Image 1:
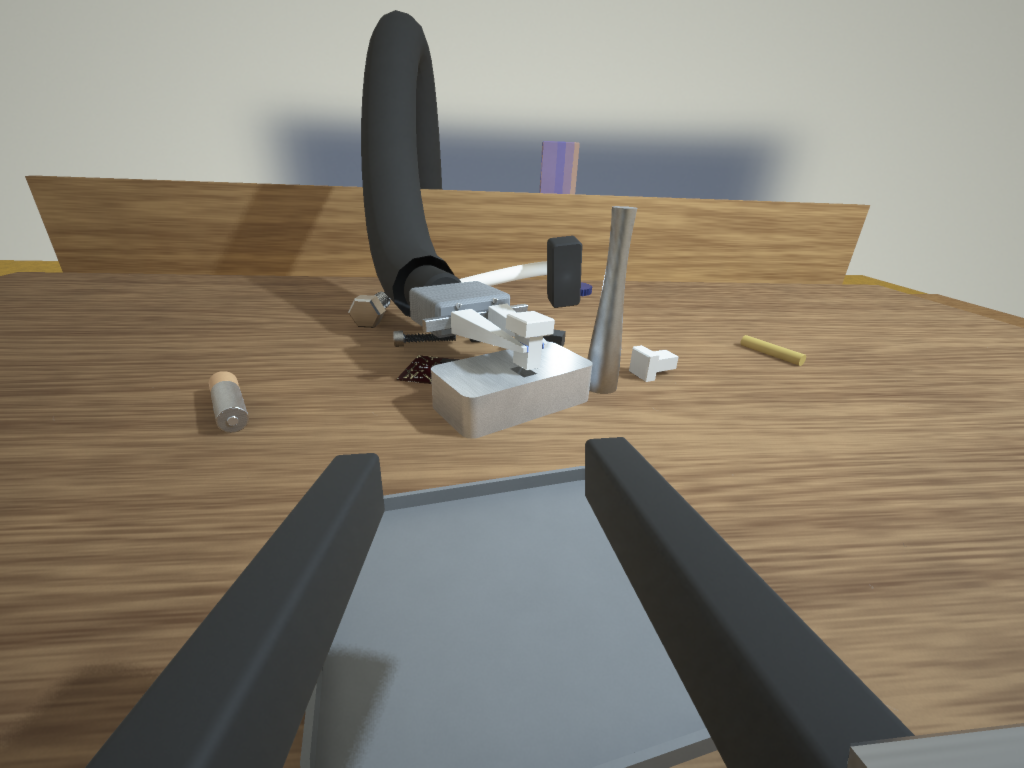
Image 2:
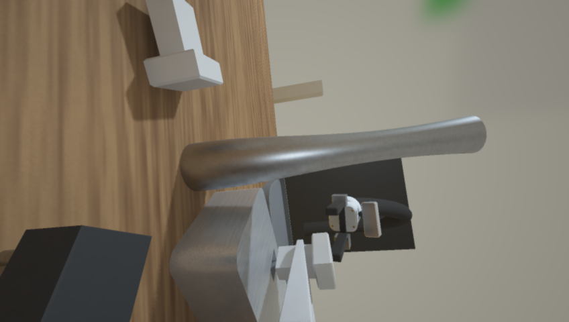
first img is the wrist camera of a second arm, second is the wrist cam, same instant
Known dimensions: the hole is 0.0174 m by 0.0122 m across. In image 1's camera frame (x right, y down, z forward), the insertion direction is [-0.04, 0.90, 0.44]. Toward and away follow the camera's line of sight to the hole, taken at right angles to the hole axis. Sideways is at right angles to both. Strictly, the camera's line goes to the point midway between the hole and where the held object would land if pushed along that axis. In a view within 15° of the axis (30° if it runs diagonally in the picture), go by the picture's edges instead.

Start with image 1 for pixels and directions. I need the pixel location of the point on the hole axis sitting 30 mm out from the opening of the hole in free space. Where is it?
(525, 331)
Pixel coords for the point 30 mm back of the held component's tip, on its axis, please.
(529, 325)
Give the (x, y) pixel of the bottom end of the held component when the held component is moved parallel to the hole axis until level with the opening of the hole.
(525, 370)
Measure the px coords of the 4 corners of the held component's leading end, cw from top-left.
(512, 362), (525, 360), (539, 368), (526, 370)
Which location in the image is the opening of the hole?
(523, 371)
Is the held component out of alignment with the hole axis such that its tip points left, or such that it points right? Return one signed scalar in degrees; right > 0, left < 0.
-2
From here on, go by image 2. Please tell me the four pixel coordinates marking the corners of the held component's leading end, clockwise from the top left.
(278, 246), (282, 258), (279, 280), (275, 268)
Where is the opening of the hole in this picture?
(273, 264)
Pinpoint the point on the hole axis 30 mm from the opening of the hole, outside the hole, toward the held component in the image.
(317, 263)
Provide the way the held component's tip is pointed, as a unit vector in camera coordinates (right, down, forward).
[-0.97, 0.15, 0.18]
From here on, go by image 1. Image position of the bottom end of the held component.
(526, 365)
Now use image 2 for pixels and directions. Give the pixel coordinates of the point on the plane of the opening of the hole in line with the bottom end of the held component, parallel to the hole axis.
(273, 263)
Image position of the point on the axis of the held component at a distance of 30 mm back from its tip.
(322, 260)
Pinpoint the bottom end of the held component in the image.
(278, 262)
